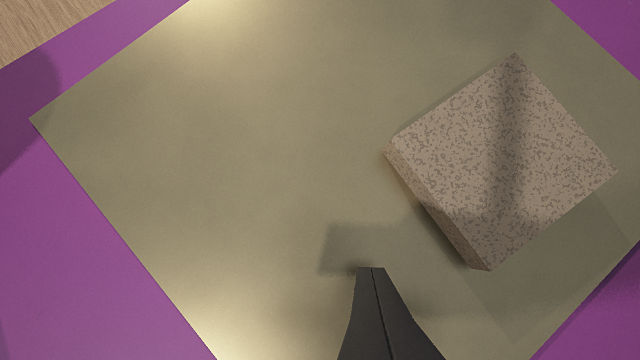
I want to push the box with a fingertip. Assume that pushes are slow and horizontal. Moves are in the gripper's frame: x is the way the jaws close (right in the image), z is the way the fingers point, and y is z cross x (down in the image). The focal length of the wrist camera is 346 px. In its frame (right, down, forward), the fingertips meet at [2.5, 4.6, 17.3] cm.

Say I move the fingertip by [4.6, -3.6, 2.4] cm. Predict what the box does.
It slides along with almost no turn.
